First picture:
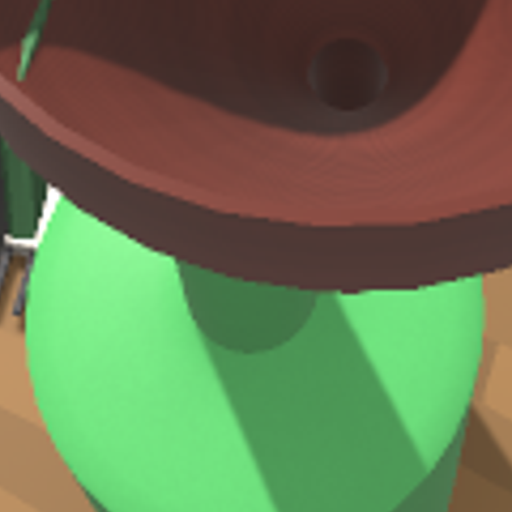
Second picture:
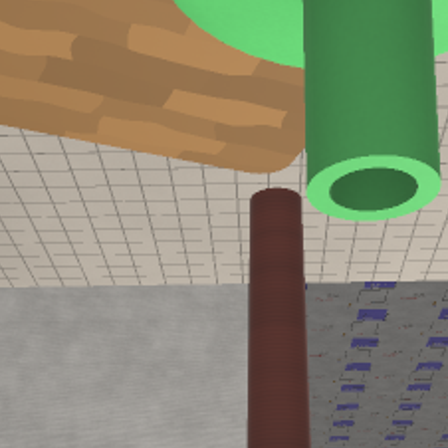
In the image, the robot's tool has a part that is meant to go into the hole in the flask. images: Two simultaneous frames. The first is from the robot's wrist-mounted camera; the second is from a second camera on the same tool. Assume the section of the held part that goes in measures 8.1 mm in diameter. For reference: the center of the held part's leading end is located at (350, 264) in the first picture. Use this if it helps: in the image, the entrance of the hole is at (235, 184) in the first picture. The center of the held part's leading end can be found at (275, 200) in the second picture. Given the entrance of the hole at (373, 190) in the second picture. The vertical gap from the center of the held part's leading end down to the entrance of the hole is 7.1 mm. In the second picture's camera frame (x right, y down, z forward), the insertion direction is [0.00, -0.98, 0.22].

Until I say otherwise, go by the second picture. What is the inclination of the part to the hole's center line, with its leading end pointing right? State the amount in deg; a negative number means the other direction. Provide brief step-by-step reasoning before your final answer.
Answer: Leading end at (275, 200)
30 mm back along its center line: (278, 432)
If it were straight, that would be at (278, 432)
The difference has a component of 0.0 px left
At about 8.44 px/mm, that's 0.0 / 8.44 = 0.0 mm
Its tail end leans asin(0.0 / 30) = 0° that way
Answer: 0
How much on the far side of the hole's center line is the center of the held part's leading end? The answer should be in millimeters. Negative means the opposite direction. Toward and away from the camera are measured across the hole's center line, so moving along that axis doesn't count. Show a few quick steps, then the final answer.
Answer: The second picture: leading end at (275, 200), hole at (373, 190)
The first picture: leading end at (350, 264), hole at (235, 184)
Let g be the gap along the axis, d the offset away from the second picture's camera, and s the offset to the right in the second picture
s ≈ -12.7 mm
In the second picture it looks 0.3 mm out along the axis: 0.88 g + 0.47 d + 0.02 s = 0.3
In the first picture it looks -10.2 mm out along the axis: 0.36 g + 0.92 d + 0.13 s = -10.2
Solving: g = 7.1 mm, d = -12.1 mm
Answer: -12.1
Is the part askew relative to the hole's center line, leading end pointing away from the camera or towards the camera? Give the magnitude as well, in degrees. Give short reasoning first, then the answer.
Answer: If it were straight, the part would be seen about 62° from end-on
It's seen about 62° from end-on
Its tail end leans 62 - 62 = 0°
Answer: 0 degrees
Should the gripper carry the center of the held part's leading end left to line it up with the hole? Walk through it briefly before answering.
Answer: Leading end at (275, 200), hole at (373, 190)
Gap along the axis ≈ 7.1 mm
Pushed straight in, it lands at (275, 148)
Its miss has a component of 96.8 px left
Scale that way ≈ 7.63 px/mm
Offset = 96.8 / 7.63 = 12.7 mm
Answer: no
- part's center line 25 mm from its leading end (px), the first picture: (348, 174)
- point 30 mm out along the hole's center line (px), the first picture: (217, 72)
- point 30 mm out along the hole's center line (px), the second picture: (380, 400)
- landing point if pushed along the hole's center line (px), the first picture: (350, 285)
